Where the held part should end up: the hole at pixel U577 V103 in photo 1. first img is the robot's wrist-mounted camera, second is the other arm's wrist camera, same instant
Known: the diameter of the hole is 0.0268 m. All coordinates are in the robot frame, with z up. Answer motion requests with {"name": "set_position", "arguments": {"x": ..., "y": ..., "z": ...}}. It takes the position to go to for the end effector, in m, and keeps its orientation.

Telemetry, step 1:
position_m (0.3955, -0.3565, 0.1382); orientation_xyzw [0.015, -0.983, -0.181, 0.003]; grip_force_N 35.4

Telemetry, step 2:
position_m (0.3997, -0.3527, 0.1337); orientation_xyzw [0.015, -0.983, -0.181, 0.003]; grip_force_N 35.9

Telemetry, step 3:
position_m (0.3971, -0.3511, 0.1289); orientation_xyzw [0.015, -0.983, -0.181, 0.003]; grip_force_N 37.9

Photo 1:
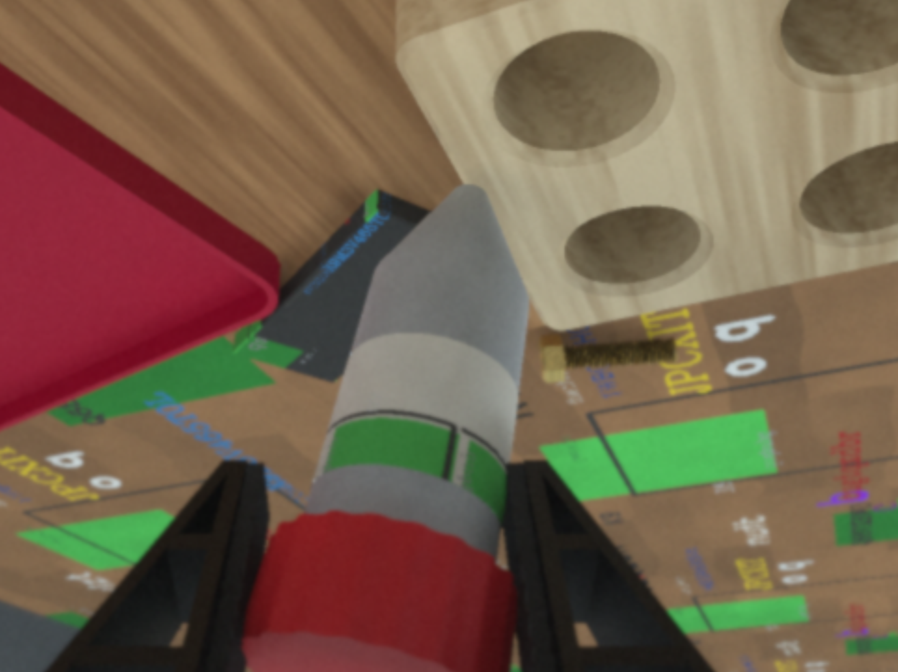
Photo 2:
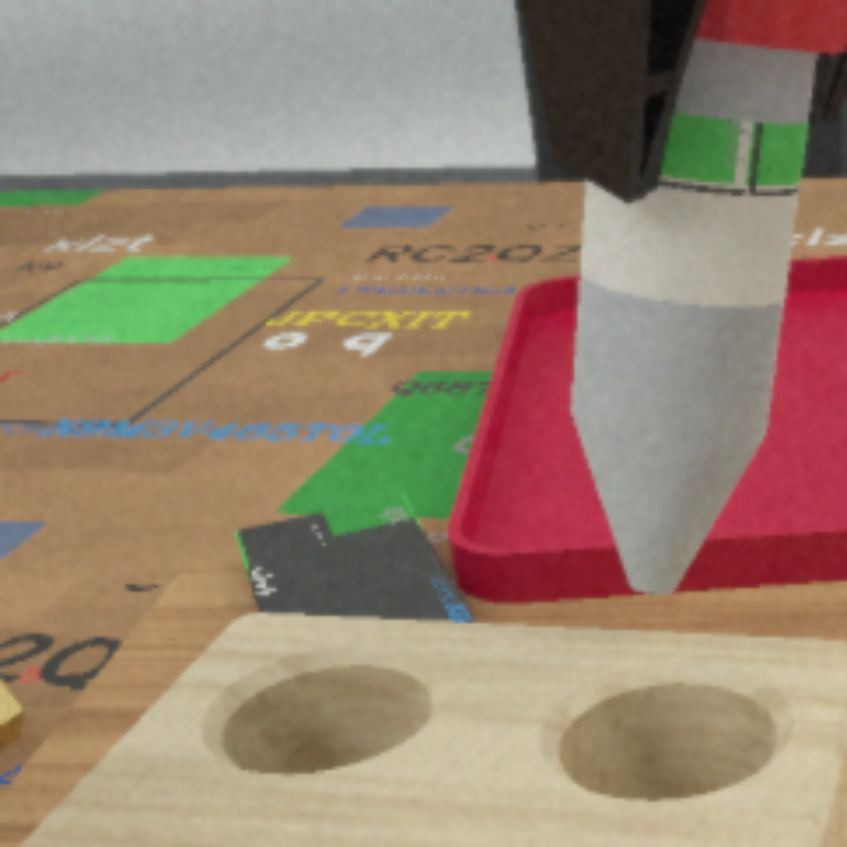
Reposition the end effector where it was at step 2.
{"name": "set_position", "arguments": {"x": 0.3997, "y": -0.3527, "z": 0.1337}}
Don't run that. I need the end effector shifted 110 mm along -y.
{"name": "set_position", "arguments": {"x": 0.3971, "y": -0.4611, "z": 0.1289}}
